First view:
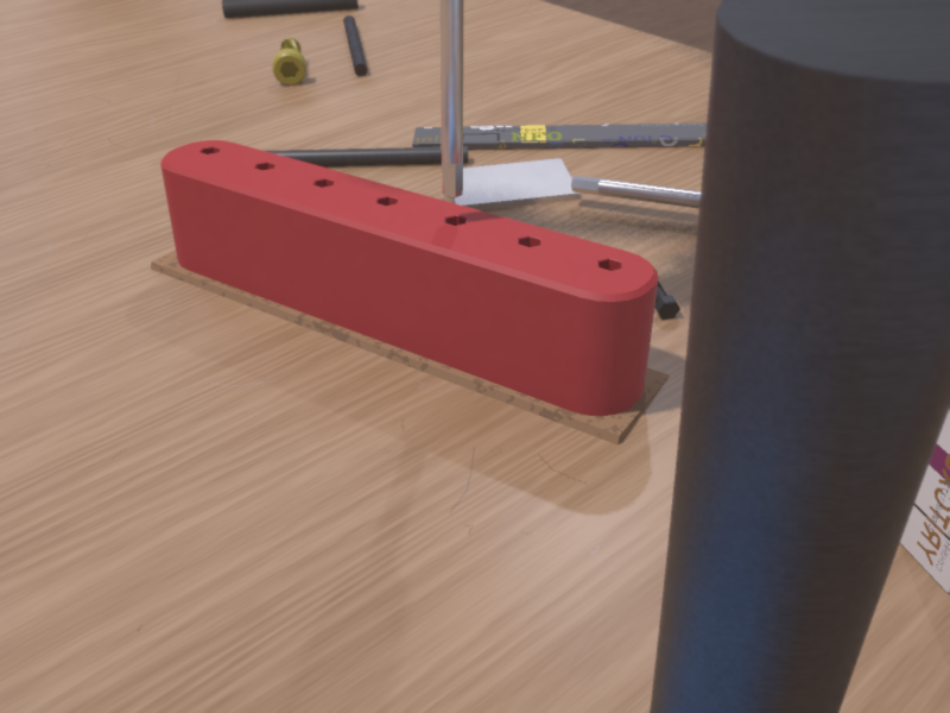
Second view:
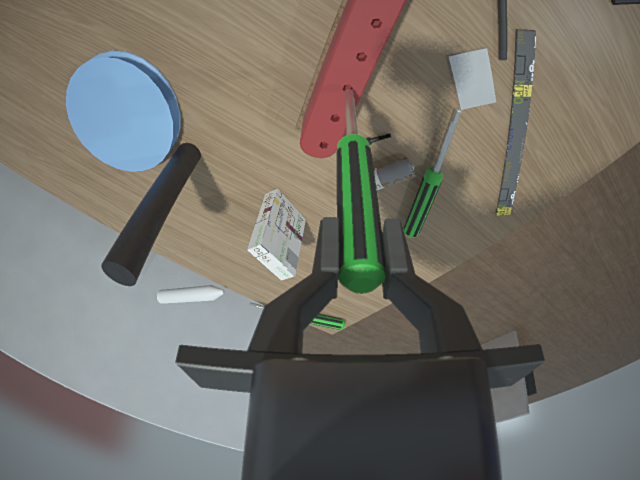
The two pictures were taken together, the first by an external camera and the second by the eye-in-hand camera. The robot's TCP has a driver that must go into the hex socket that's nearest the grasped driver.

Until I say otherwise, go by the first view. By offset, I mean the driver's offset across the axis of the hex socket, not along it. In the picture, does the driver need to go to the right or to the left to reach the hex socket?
It needs to go to the right.
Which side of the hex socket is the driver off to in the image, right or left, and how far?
Left, 0.9 mm
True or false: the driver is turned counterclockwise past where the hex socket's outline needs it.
True
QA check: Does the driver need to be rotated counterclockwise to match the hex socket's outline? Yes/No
No
